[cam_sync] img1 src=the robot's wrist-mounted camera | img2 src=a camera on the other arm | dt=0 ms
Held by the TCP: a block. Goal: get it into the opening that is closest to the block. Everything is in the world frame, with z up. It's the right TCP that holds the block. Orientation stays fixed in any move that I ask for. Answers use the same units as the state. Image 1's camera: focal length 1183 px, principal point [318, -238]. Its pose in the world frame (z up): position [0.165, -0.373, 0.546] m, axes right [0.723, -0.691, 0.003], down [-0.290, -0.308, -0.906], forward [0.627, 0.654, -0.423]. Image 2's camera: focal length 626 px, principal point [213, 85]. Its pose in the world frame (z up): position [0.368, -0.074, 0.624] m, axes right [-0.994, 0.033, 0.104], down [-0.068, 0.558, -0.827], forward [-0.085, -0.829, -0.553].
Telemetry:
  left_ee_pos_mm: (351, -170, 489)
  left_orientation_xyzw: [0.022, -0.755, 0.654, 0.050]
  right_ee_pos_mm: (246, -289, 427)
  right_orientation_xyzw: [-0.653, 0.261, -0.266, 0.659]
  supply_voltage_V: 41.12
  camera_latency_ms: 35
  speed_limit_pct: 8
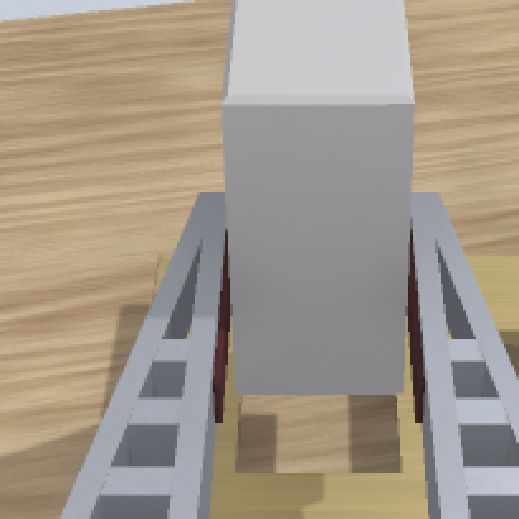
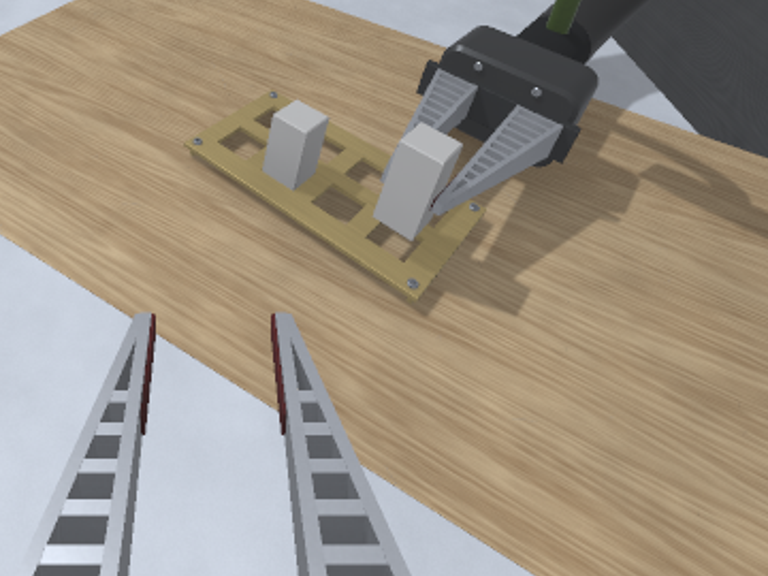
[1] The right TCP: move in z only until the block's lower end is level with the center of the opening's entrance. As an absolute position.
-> (246, -289, 413)
